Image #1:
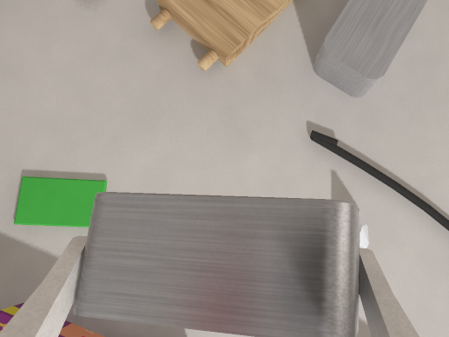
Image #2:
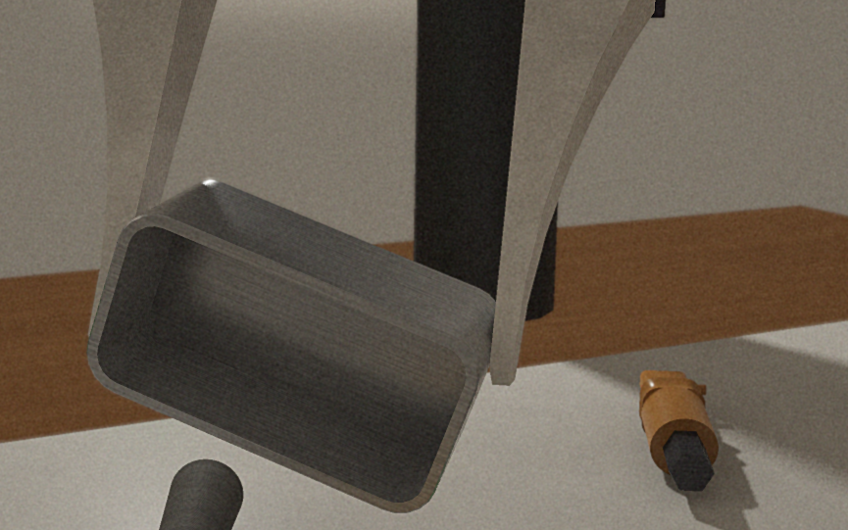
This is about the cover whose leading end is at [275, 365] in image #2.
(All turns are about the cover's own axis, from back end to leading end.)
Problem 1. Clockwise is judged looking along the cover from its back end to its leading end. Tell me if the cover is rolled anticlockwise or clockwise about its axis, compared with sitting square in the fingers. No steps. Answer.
anticlockwise
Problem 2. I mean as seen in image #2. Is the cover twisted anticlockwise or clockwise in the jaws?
clockwise
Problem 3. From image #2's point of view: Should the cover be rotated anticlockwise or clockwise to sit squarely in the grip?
anticlockwise
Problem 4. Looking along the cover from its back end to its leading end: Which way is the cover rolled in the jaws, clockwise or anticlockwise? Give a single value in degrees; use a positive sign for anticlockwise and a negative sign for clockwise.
20
